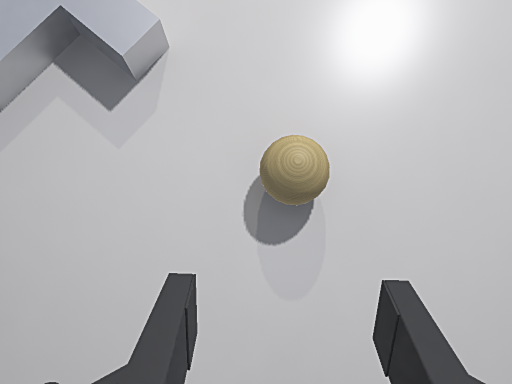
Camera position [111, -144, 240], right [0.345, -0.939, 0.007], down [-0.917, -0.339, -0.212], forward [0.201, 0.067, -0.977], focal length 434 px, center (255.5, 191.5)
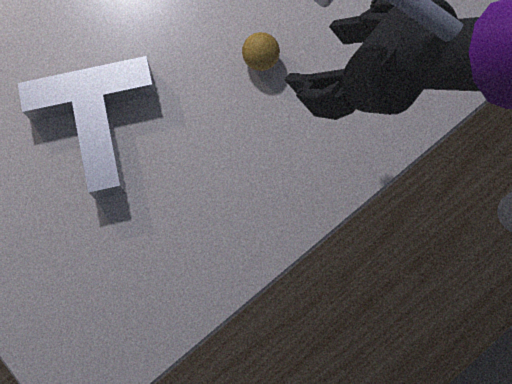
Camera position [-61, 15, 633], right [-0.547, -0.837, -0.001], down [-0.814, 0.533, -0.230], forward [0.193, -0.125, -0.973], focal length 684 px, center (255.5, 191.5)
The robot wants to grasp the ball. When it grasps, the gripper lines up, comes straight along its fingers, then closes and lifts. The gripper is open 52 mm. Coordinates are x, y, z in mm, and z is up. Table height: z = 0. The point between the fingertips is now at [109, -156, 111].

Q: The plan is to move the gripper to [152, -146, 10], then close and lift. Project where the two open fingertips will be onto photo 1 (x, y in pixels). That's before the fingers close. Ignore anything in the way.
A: [234, 212] and [331, 215]

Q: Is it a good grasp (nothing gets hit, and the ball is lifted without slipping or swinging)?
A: No.
